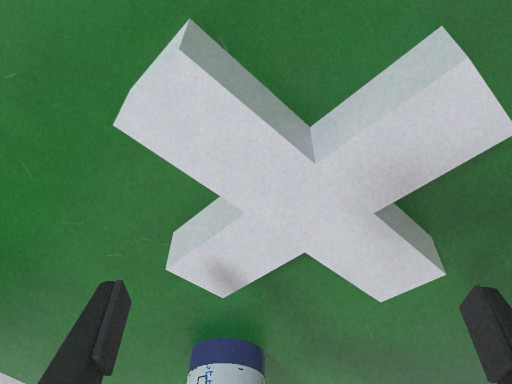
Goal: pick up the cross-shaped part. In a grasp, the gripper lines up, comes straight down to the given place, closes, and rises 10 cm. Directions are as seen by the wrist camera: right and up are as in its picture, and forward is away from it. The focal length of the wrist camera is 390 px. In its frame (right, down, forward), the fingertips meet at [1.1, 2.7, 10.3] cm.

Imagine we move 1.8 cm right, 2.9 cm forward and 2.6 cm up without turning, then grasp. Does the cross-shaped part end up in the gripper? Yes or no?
Yes
